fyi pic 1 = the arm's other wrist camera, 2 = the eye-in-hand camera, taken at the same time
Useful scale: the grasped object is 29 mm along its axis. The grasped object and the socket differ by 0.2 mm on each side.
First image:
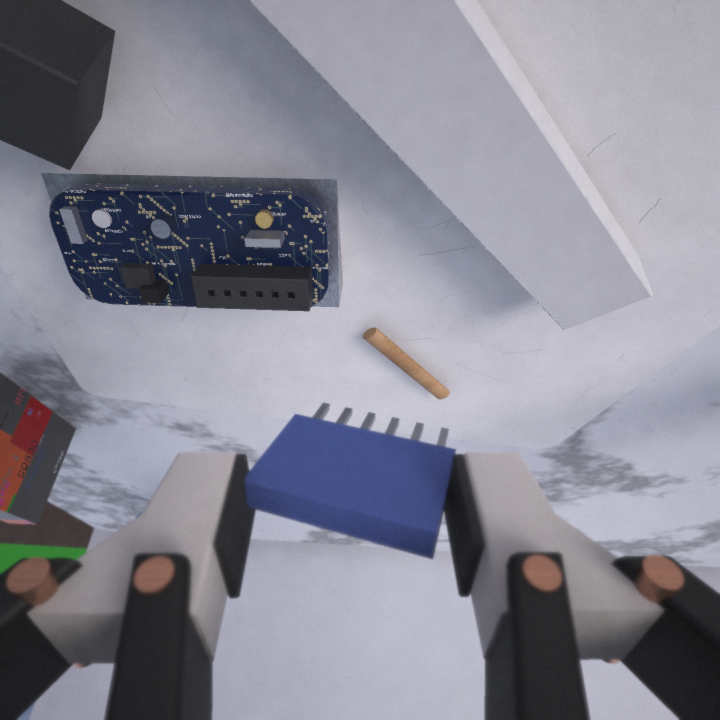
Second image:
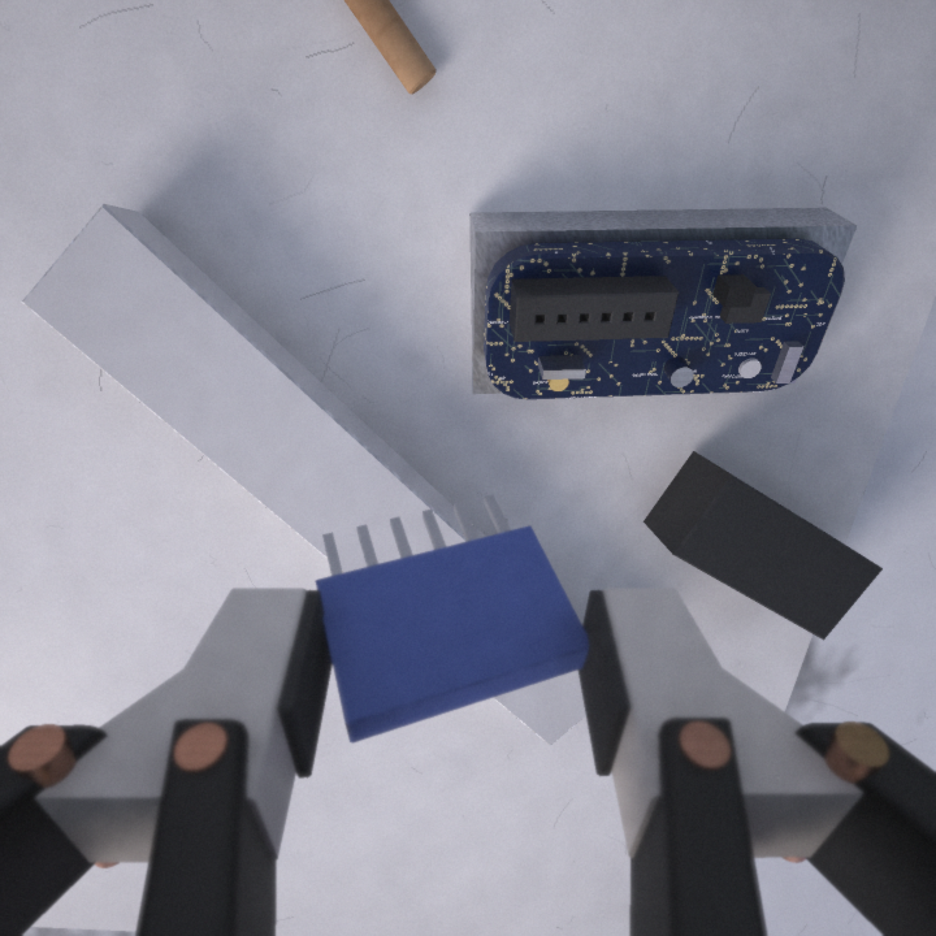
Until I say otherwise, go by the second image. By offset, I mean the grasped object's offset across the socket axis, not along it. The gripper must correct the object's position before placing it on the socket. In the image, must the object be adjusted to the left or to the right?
To the right
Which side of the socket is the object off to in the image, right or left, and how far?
Left, 41.7 mm
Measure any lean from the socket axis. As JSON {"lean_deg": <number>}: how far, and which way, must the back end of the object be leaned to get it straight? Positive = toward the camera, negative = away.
{"lean_deg": 12}
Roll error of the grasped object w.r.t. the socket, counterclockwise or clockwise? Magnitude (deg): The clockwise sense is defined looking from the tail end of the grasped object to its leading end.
0 deg
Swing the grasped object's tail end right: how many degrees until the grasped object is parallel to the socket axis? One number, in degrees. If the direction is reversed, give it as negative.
-12
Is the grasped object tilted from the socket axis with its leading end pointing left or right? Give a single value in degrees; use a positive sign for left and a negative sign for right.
12
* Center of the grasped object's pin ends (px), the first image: x=383, y=418
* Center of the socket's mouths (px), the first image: x=250, y=294
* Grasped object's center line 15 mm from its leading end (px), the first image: x=361, y=462
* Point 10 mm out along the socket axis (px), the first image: x=242, y=310
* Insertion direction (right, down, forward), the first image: [0.05, -0.58, 0.82]
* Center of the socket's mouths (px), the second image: x=595, y=318
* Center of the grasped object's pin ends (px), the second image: x=411, y=517
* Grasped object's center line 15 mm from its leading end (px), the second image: x=440, y=598
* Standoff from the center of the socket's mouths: 59.1 mm
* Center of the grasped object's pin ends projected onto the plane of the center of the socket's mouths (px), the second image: x=409, y=337
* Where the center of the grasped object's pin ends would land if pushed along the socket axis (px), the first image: x=385, y=288
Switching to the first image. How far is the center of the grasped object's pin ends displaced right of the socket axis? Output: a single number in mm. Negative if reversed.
39.8
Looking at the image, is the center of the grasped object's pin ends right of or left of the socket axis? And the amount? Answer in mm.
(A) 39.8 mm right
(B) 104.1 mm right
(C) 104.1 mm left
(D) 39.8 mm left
A
